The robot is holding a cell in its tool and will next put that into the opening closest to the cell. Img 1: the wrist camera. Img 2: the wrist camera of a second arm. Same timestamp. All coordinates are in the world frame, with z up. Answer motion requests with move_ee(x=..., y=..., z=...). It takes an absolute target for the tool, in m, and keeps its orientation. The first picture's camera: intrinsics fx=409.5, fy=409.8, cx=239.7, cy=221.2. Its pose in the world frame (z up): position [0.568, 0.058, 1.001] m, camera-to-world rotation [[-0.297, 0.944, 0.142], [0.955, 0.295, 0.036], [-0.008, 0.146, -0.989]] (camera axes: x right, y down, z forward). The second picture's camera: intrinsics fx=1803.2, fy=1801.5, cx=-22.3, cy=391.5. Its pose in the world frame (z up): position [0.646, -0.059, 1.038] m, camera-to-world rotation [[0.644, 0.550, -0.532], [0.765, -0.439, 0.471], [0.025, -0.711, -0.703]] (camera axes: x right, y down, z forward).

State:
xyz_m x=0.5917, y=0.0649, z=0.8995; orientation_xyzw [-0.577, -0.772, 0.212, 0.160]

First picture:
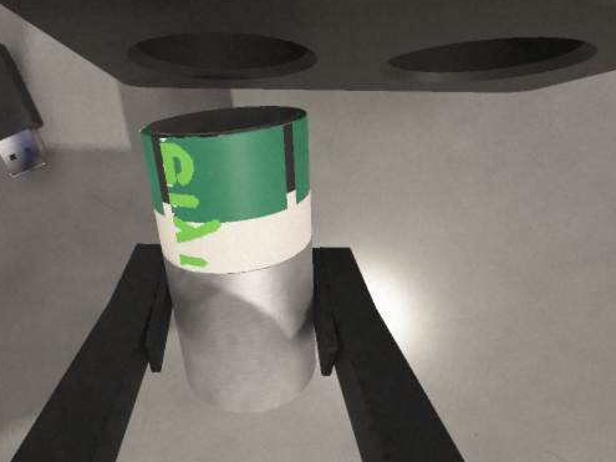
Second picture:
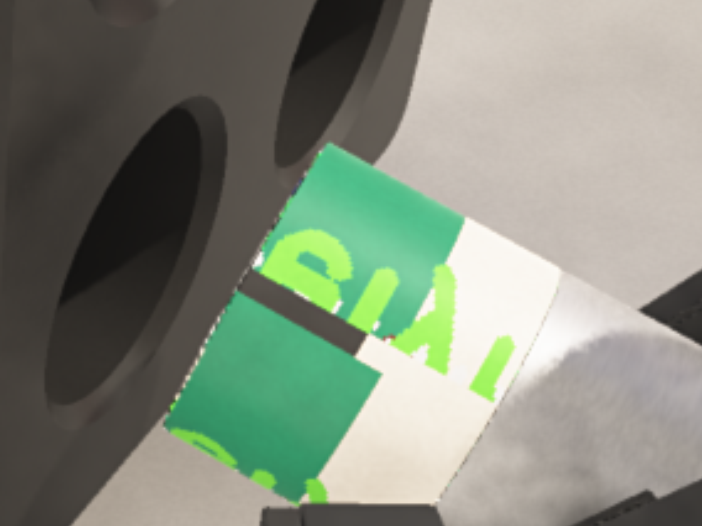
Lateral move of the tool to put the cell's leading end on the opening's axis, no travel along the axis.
move_ee(x=0.5918, y=0.0647, z=0.8965)
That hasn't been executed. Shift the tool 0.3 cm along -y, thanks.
move_ee(x=0.5917, y=0.0619, z=0.8995)
